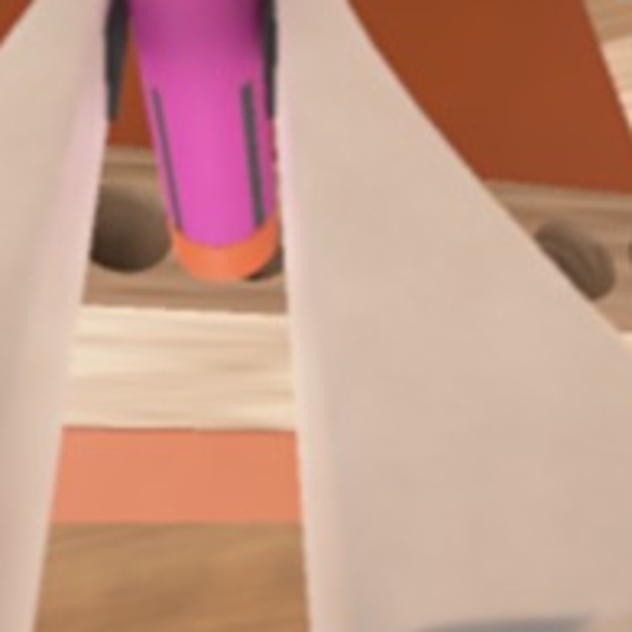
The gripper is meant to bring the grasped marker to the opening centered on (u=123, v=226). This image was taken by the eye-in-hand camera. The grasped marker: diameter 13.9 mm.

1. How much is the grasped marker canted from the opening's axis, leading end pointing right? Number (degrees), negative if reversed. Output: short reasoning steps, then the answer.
Leading end at (226, 237)
30 mm back along its center line: (206, 91)
If it were straight, that would be at (295, 96)
The difference has a component of 83.6 px left
At about 8.64 px/mm, that's 83.6 / 8.64 = 9.7 mm
Its rear end leans asin(9.7 / 30) = 19° that way, so its leading end points right
Answer: 19

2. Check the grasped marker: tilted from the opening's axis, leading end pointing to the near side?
no

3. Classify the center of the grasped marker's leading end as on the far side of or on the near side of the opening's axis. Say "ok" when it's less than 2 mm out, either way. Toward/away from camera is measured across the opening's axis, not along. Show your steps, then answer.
Leading end at (226, 237), opening at (123, 226)
Gap along the axis ≈ 33.1 mm
Pushed straight in, it lands at (167, 359)
Its miss has a component of 105.8 px to the near side
Scale that way ≈ 5.75 px/mm
Offset = 105.8 / 5.75 = 18.4 mm
Answer: near side

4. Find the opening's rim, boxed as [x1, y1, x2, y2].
[71, 182, 174, 273]

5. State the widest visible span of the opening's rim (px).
105

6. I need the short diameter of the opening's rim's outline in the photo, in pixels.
89
